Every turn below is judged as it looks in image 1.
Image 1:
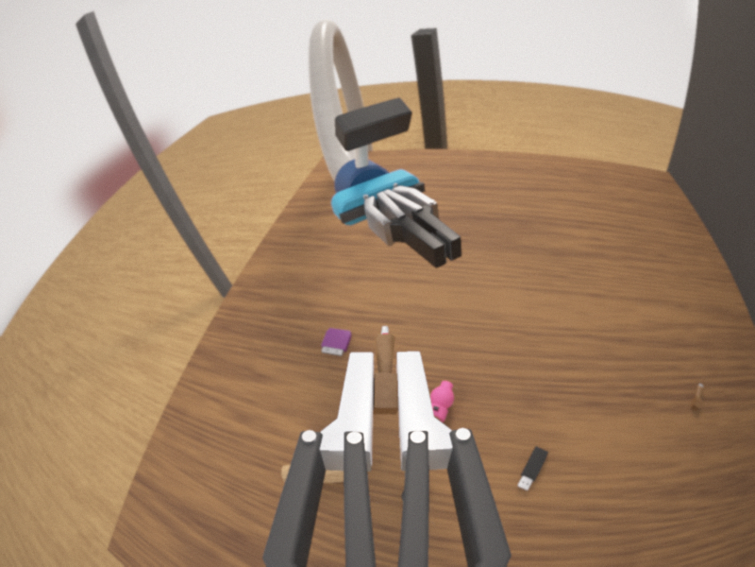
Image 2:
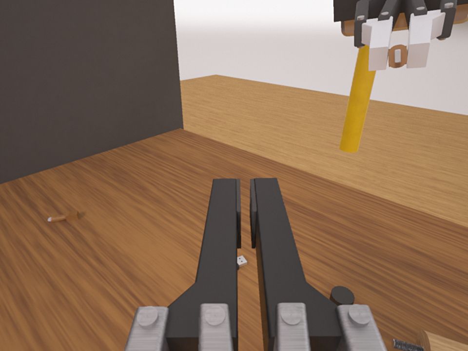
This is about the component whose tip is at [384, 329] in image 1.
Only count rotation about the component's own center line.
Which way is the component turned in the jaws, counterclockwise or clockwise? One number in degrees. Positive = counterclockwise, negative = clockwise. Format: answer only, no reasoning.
-6
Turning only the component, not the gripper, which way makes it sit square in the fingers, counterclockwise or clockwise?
Counterclockwise
